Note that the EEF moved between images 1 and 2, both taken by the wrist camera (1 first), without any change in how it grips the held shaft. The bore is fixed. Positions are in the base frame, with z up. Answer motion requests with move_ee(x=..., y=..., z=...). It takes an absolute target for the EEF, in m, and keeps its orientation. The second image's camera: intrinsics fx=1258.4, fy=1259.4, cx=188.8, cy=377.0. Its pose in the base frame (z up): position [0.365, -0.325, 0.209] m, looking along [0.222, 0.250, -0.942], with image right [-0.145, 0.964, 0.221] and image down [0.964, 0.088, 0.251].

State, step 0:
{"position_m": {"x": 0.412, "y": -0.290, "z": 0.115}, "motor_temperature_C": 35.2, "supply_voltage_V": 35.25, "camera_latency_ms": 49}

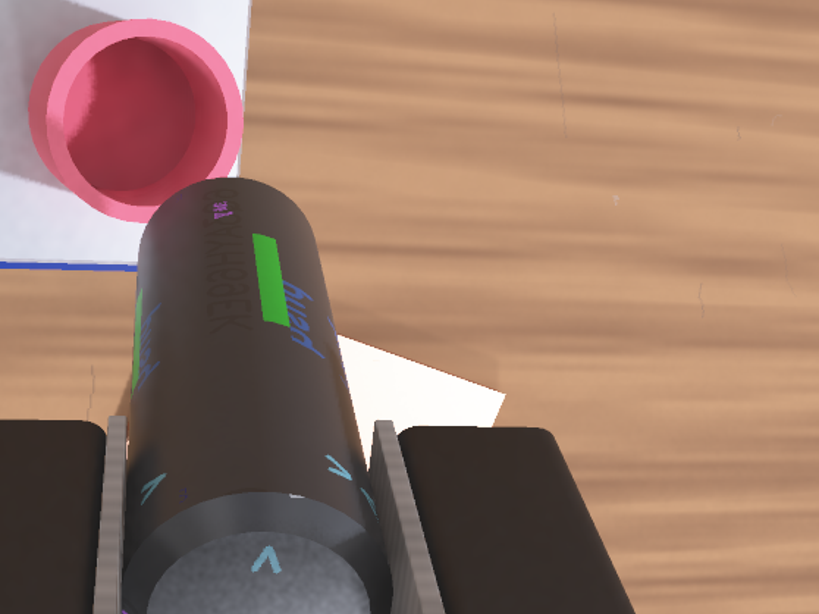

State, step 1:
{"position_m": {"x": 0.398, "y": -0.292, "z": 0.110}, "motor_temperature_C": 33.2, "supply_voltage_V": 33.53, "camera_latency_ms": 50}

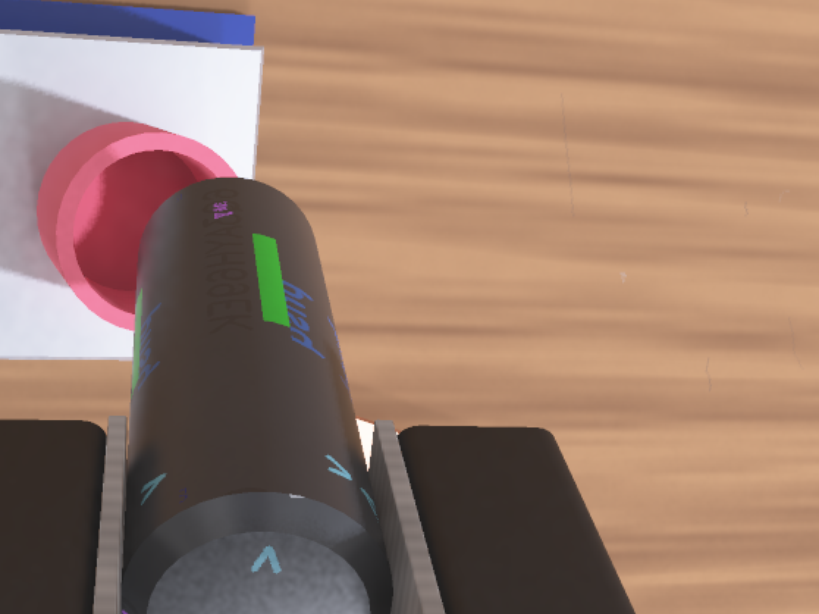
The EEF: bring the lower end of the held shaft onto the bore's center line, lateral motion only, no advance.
move_ee(x=0.399, y=-0.297, z=0.110)

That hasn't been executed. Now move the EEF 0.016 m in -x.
move_ee(x=0.382, y=-0.292, z=0.110)

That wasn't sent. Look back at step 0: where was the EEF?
{"x": 0.412, "y": -0.290, "z": 0.115}
